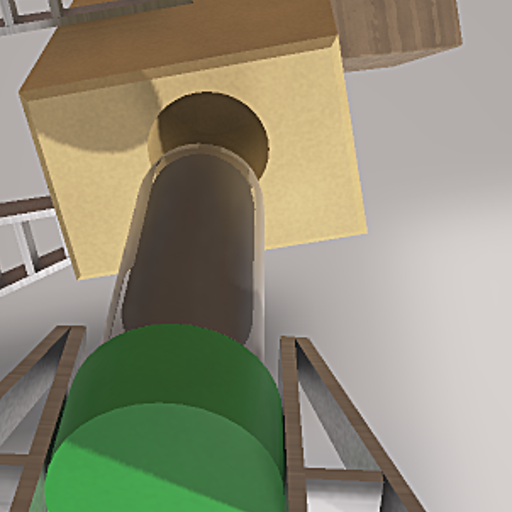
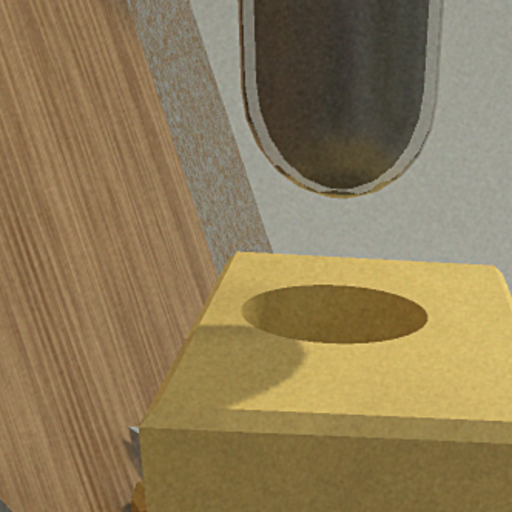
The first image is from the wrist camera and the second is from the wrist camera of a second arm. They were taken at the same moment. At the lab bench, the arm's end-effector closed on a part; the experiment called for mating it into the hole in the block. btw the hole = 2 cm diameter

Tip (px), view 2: [338, 194]
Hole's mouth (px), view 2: [335, 311]
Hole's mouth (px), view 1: [208, 149]
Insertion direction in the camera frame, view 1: [0.00, -0.48, 0.87]
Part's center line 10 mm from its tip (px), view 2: [340, 83]
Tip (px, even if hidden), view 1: [203, 181]
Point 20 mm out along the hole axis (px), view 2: [338, 105]
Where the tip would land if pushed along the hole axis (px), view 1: [207, 150]
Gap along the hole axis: 12.0 mm

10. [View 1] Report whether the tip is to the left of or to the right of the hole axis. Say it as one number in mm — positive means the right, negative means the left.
-0.2

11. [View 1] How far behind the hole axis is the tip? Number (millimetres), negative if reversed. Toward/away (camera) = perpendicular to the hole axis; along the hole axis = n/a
0.2

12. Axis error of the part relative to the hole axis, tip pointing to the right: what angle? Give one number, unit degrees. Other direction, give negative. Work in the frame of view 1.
0
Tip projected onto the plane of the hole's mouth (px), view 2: [336, 312]

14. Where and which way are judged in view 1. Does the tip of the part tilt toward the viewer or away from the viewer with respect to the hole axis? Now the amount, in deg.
0 degrees
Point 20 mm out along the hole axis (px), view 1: [202, 202]
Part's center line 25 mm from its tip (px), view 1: [194, 259]
